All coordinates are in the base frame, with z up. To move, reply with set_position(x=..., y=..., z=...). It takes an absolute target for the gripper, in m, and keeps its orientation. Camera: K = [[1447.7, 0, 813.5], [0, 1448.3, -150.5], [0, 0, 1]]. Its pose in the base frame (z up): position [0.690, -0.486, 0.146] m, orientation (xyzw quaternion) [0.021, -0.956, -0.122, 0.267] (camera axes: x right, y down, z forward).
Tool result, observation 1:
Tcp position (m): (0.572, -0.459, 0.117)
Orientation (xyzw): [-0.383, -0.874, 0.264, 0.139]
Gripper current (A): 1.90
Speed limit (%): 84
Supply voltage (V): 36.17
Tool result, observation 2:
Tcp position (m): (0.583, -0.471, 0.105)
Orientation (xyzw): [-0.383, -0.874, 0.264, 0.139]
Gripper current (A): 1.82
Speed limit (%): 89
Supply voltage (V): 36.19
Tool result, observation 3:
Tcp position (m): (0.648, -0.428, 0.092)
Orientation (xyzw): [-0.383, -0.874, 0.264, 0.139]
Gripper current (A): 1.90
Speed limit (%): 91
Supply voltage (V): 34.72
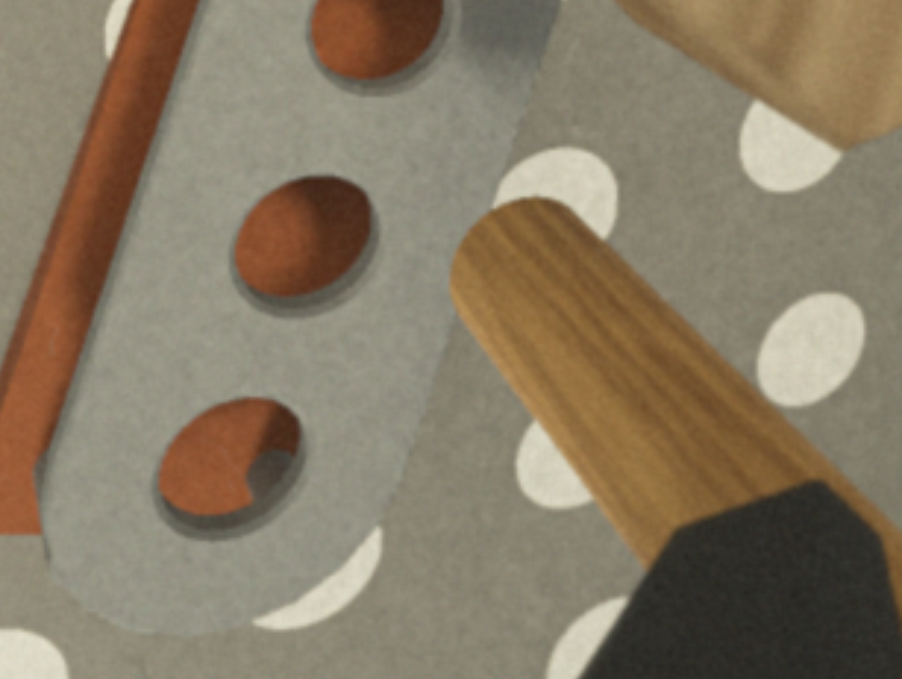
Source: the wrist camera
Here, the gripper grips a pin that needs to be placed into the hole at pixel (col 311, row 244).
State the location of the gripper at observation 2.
(0.583, -0.471, 0.105)

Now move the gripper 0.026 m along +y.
set_position(x=0.648, y=-0.402, z=0.092)
